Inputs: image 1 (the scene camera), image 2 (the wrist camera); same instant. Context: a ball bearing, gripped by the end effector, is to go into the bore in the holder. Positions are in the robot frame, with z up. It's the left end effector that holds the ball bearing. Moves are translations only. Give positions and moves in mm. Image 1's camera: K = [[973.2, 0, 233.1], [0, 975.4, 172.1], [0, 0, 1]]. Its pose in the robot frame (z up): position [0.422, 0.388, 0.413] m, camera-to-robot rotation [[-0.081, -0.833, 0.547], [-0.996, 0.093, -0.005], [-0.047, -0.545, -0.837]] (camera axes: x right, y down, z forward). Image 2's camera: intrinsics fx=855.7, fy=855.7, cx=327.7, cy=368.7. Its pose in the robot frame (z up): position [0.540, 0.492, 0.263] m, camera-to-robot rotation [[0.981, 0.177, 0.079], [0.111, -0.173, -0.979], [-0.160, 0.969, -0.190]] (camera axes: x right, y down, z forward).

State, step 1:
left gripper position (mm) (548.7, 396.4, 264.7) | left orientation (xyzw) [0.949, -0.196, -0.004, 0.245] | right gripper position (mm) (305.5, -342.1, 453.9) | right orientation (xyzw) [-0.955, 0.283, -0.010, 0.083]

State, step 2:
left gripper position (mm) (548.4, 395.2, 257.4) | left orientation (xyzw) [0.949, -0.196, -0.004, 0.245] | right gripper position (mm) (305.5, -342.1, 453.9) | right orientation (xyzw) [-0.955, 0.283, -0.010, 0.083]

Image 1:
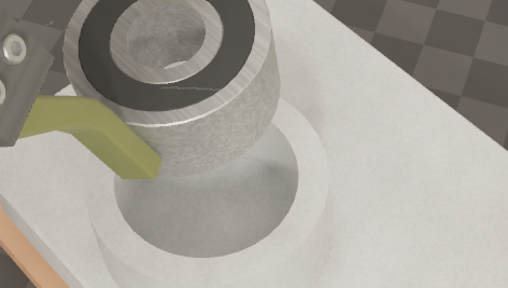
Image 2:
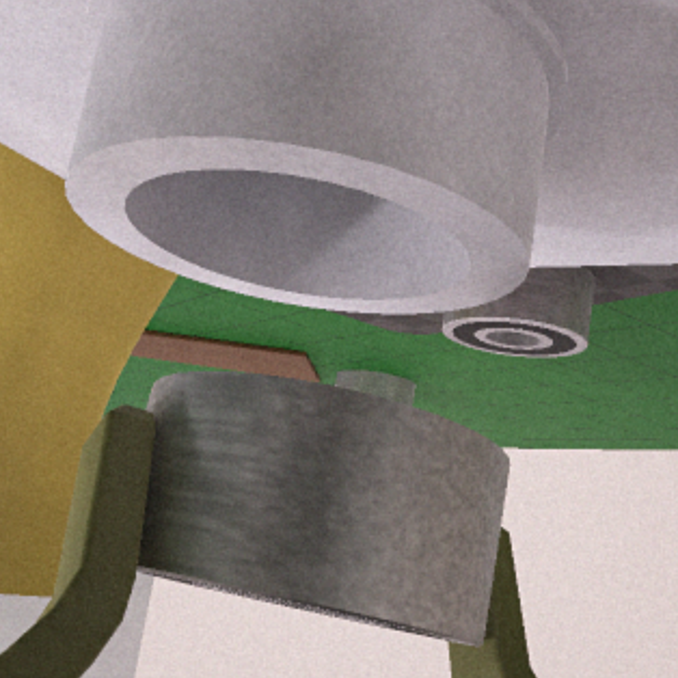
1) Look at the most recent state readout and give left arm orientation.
[0.949, -0.196, -0.004, 0.245]

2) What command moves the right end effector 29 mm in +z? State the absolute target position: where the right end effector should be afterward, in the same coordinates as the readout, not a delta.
(305.5, -342.1, 482.9)
